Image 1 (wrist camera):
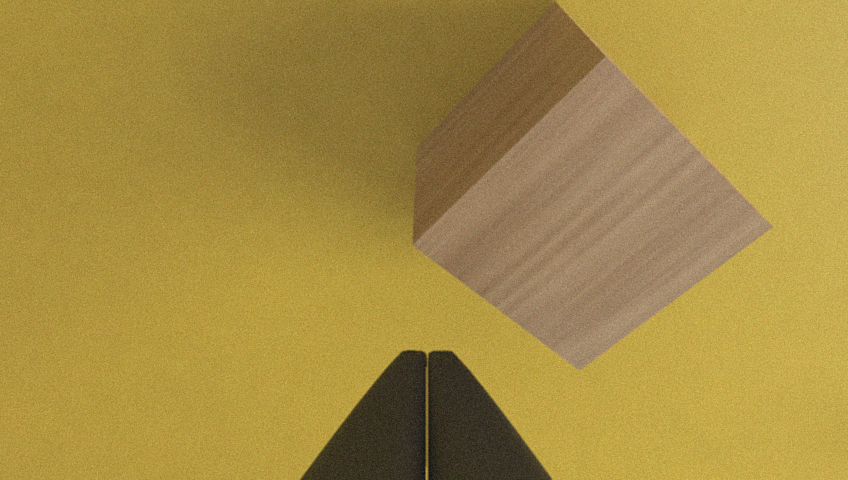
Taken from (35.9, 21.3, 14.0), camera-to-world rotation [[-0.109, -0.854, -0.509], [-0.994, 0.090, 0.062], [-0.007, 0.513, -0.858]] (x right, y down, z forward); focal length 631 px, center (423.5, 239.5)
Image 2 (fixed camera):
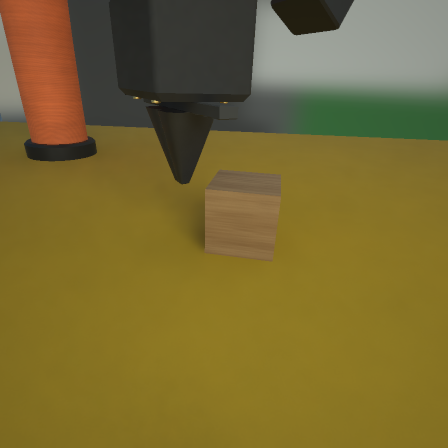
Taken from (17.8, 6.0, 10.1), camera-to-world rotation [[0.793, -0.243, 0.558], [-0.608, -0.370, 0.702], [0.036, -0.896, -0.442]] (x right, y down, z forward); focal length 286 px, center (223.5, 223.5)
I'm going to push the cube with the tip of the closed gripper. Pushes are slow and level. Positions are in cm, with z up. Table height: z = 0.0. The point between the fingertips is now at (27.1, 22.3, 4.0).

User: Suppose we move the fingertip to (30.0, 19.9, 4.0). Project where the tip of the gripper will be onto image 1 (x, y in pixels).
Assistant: (541, 226)

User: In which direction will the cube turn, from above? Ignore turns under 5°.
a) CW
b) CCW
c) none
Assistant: a

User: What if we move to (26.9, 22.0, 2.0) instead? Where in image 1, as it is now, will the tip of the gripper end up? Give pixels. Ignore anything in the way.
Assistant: (439, 305)

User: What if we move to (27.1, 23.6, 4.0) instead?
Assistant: (367, 364)
